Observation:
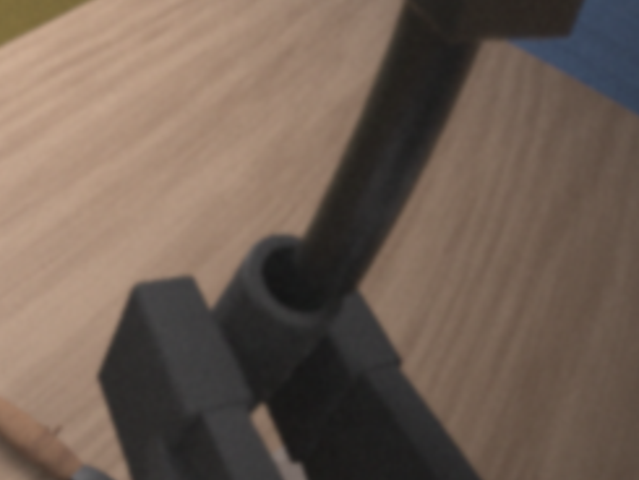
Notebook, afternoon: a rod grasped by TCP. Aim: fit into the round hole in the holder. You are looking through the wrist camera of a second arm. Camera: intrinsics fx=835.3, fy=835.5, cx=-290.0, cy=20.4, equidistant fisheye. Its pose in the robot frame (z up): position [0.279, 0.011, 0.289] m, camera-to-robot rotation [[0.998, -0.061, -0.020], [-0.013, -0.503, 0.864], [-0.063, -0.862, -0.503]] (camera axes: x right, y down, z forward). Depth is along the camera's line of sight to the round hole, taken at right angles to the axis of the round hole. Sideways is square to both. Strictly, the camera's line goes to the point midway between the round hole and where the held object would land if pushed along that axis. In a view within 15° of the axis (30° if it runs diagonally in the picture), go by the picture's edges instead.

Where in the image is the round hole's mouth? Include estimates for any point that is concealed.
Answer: x=296, y=278
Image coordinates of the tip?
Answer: x=325, y=271
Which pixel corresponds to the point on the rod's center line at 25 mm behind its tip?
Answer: x=429, y=57
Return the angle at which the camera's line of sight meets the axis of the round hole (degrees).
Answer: 45°
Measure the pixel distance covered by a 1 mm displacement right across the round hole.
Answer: 9.4
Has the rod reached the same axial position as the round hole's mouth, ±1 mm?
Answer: yes
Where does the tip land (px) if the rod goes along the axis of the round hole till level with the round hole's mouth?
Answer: x=323, y=275
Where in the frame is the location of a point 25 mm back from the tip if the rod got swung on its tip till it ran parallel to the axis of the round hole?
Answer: x=445, y=82
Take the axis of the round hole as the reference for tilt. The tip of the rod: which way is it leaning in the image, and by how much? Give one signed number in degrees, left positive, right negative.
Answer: -5°
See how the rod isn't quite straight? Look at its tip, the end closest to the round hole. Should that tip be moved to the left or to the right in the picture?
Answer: Left
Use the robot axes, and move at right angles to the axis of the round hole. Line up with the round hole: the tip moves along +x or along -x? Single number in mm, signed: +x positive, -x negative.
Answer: -3.3
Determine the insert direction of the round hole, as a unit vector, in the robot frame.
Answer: [0.01, 0.14, -0.99]
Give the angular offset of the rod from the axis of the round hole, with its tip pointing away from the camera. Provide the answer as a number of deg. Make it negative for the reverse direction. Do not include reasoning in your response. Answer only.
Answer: -5
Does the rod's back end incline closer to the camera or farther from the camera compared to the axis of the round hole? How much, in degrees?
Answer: farther, 5°
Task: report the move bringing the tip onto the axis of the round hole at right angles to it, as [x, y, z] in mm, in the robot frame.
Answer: [-3.3, 0.4, 0.0]
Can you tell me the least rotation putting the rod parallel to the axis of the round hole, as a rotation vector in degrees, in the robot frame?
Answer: [7, -2, 0]
